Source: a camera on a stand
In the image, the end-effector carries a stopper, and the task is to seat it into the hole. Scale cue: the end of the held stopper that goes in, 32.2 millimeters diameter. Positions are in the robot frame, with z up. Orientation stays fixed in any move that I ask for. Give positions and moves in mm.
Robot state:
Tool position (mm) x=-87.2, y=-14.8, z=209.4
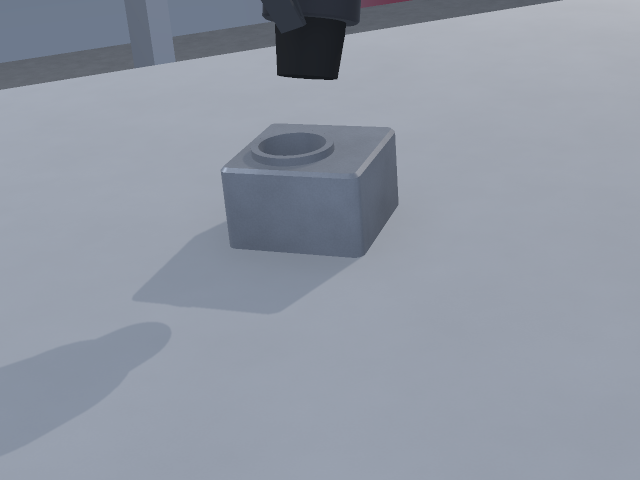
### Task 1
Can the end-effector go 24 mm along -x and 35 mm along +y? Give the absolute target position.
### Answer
x=-111.2, y=20.2, z=209.4
